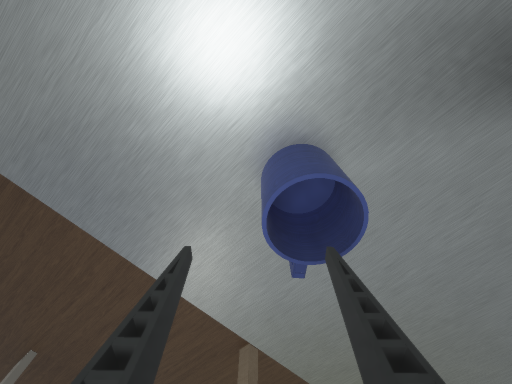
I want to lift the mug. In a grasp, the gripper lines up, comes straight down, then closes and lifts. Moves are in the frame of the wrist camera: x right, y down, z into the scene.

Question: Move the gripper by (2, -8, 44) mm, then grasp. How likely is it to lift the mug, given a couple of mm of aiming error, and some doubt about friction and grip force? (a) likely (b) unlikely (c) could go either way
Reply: c

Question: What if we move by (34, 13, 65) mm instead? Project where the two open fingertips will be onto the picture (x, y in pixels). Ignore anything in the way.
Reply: (250, 250) and (345, 250)

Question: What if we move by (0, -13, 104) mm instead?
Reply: (217, 214) and (297, 215)

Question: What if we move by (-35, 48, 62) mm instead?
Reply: (169, 291) and (264, 292)

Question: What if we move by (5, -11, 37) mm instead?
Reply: (210, 226) and (318, 226)

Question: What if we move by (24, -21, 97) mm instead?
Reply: (241, 208) and (323, 208)

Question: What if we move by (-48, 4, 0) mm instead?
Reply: (113, 258) and (246, 259)

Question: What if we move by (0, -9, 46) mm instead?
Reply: (206, 226) and (309, 226)

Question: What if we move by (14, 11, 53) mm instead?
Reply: (225, 250) and (325, 250)
